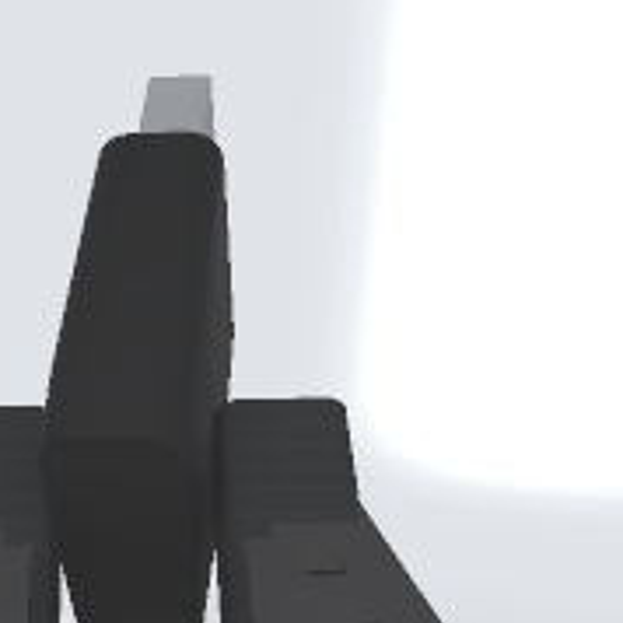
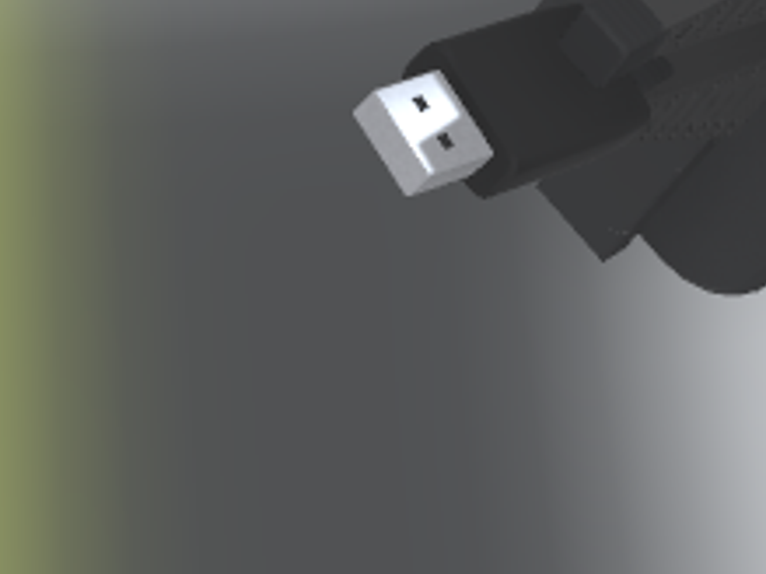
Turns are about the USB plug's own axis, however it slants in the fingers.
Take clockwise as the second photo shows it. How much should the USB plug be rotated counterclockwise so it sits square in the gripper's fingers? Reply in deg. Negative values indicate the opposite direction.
5

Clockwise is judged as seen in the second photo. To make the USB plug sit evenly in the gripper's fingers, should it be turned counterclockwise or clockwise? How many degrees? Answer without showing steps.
5 degrees counterclockwise
